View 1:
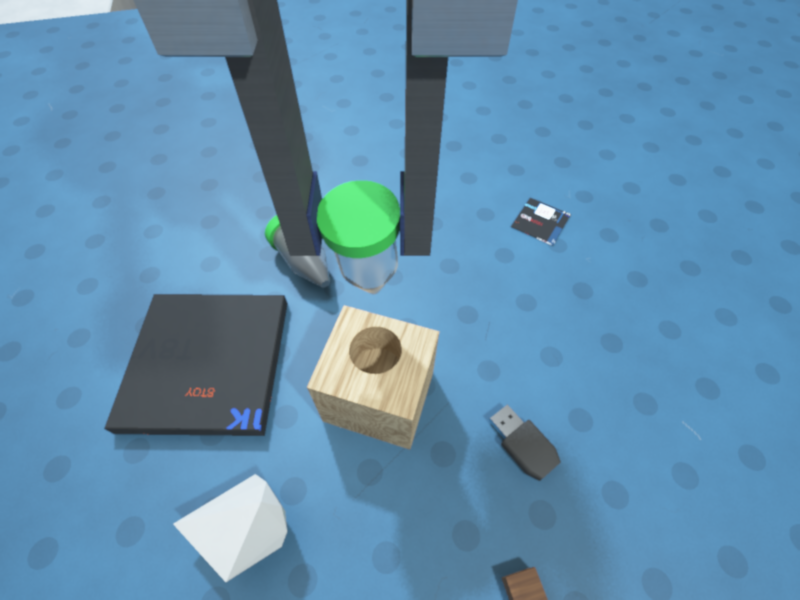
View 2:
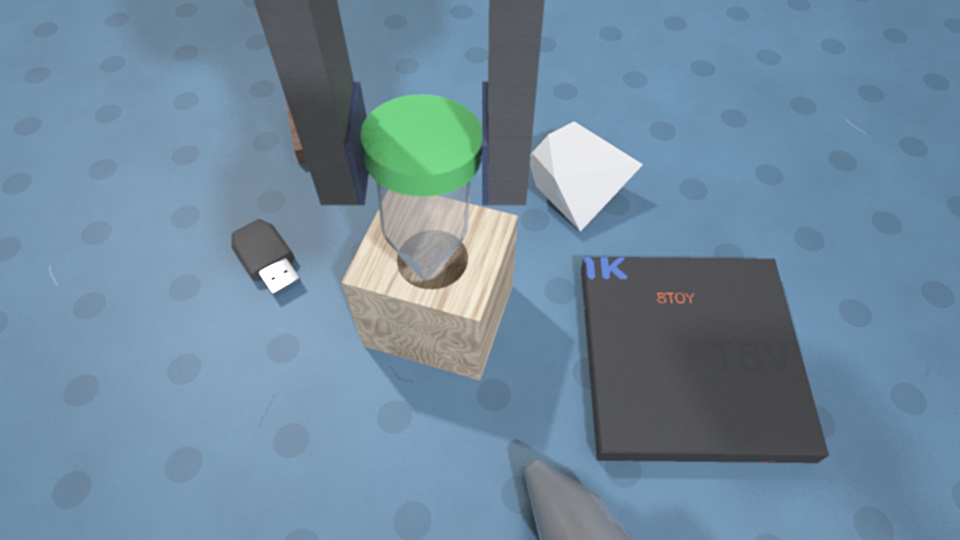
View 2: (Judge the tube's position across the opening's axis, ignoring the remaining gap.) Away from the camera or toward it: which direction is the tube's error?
Toward the camera.
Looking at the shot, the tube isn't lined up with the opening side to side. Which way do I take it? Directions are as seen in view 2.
Right
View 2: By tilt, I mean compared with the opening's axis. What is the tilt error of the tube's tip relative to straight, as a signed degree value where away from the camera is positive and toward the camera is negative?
-5°
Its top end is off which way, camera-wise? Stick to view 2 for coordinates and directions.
Away from the camera.
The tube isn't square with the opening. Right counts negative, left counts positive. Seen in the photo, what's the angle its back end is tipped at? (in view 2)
-4°
